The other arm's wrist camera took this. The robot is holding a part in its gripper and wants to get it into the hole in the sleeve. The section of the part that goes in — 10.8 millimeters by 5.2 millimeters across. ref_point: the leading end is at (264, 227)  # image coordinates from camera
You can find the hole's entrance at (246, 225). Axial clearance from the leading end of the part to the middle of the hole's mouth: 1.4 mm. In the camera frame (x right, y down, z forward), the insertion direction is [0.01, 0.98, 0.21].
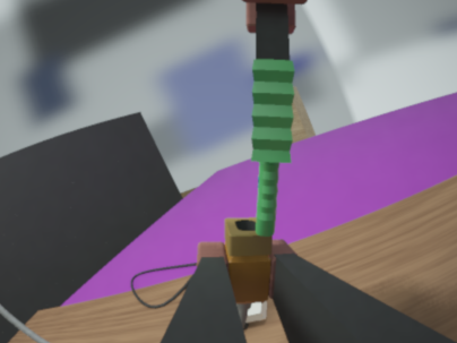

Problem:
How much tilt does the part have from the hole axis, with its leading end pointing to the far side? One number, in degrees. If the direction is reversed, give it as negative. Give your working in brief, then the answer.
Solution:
If it were straight, the part would be seen about 73° from end-on
It's seen about 64° from end-on
Its tail end leans 73 - 64 = 9° to the near side, so its leading end points to the far side
So: 9
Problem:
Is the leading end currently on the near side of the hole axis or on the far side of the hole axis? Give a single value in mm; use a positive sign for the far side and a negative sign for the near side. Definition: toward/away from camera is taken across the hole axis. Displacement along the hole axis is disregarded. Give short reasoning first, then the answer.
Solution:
Leading end at (264, 227), hole at (246, 225)
Gap along the axis ≈ 1.4 mm
Pushed straight in, it lands at (264, 232)
Its miss has a component of 7.3 px to the near side
Scale that way ≈ 1.01 px/mm
Offset = 7.3 / 1.01 = 7.2 mm
So: -7.2
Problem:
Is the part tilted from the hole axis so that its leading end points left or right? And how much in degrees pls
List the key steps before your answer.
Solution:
Leading end at (264, 227)
50 mm back along its center line: (271, 40)
If it were straight, that would be at (264, 48)
The difference has a component of 5.1 px right
At about 3.85 px/mm, that's 5.1 / 3.85 = 1.3 mm
Its tail end leans asin(1.3 / 50) = 1° that way, so its leading end points left
So: 1° left
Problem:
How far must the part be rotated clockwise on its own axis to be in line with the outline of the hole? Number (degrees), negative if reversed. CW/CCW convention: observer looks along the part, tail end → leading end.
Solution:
-12
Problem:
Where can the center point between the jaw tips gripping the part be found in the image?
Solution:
(272, 15)
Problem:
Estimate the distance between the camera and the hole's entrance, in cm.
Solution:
8.3 cm
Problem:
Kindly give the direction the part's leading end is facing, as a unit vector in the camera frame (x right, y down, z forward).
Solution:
[0.00, 0.93, 0.36]
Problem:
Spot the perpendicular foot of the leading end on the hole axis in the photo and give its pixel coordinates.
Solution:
(246, 220)
